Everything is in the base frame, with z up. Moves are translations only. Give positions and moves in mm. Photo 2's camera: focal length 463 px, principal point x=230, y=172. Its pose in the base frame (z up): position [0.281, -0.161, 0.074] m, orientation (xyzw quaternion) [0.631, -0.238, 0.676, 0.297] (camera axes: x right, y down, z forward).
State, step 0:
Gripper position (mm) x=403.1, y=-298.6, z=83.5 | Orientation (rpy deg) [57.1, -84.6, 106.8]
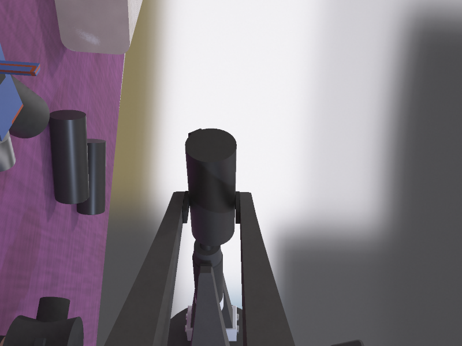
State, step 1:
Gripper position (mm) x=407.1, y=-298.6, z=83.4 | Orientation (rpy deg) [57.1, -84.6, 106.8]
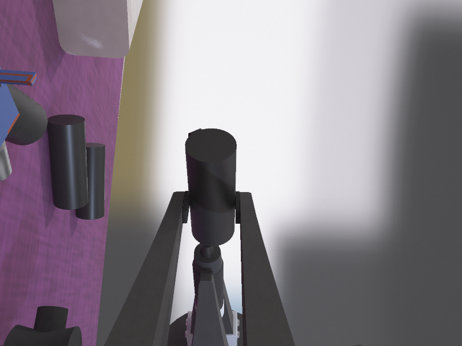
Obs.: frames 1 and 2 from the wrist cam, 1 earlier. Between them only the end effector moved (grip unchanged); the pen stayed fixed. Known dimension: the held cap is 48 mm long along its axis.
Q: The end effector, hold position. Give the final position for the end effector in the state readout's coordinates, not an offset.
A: x=407.1, y=-298.6, z=83.4
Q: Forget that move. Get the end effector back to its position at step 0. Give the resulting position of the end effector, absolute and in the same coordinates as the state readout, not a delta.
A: x=403.1, y=-298.6, z=83.5
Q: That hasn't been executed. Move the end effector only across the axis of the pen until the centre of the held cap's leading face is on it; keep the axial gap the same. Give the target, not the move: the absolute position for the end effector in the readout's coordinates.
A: x=407.8, y=-298.9, z=80.6
